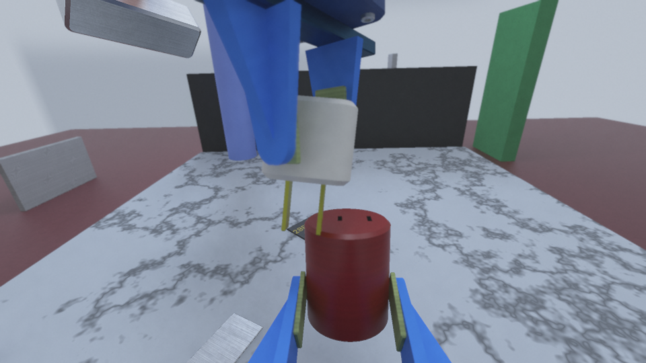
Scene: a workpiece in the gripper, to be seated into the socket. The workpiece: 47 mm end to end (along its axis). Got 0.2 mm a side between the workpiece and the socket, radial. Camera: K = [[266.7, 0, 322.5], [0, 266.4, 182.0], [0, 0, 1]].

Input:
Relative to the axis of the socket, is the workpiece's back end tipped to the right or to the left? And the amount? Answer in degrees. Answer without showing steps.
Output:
right, 6.7°
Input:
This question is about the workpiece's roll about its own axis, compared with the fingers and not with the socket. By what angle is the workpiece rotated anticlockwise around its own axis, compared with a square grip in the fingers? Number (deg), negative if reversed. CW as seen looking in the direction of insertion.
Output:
30.8
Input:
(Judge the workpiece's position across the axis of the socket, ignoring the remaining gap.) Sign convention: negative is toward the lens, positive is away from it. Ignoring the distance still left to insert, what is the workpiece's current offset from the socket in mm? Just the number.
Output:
-17.6
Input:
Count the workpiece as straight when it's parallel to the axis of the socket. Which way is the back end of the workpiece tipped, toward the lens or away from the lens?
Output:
Away from the lens
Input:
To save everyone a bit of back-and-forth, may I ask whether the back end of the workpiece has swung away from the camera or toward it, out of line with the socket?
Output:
Away
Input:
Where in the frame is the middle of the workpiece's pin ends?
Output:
[301, 231]
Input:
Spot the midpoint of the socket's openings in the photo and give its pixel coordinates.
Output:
[354, 218]
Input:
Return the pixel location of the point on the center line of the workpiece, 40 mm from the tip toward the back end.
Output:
[311, 122]
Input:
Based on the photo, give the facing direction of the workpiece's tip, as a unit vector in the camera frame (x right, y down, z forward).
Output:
[-0.10, 0.99, 0.09]
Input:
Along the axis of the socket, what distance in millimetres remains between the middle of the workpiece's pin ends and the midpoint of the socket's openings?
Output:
1.2 mm
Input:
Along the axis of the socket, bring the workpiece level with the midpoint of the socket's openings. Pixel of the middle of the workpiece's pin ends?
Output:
[301, 234]
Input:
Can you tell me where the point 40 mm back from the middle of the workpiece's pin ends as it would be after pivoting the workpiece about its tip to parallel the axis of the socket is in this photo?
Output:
[297, 120]
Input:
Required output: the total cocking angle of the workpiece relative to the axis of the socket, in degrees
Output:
8.8°
